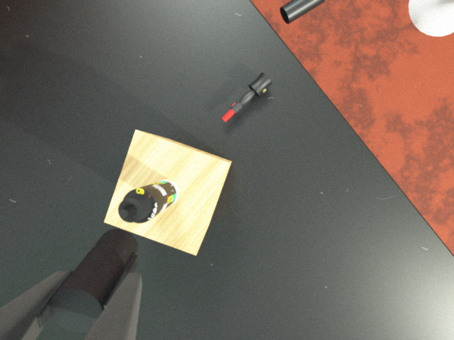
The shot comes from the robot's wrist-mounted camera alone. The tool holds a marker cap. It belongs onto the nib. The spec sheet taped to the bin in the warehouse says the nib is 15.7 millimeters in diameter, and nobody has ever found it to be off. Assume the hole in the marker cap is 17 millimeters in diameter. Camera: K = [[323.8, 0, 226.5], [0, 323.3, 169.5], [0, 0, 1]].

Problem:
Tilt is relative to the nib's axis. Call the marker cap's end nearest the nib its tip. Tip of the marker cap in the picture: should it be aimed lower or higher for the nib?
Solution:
lower
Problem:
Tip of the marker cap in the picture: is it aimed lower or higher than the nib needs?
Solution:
higher
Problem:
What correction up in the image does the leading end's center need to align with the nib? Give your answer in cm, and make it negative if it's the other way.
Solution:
+1.65
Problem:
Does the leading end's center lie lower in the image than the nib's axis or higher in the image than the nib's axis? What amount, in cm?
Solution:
1.65 cm lower
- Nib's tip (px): [123, 213]
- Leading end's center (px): [119, 246]
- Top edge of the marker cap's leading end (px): [117, 228]
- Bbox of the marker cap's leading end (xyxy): [99, 228, 138, 263]
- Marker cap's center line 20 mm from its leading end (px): [104, 268]
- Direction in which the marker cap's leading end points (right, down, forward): [0.04, -0.30, 0.95]
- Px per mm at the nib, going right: 1.9
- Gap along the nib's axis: 0.31 cm
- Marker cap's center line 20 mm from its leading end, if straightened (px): [103, 258]
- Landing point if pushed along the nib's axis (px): [121, 244]
